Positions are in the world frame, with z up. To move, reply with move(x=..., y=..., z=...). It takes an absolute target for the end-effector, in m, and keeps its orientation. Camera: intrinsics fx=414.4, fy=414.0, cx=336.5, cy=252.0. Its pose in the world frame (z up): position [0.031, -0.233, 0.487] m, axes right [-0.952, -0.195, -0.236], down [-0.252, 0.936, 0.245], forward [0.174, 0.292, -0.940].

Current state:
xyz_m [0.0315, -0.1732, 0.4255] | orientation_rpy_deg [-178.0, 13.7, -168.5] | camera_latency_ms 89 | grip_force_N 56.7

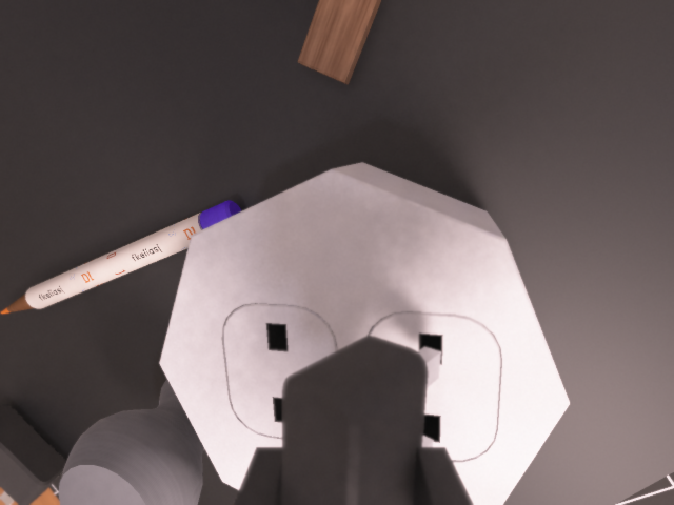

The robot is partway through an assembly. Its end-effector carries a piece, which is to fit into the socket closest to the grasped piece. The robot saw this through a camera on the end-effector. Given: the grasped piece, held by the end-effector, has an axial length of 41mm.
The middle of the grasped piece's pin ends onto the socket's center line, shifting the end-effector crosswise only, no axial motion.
move(x=0.0315, y=-0.1732, z=0.4255)
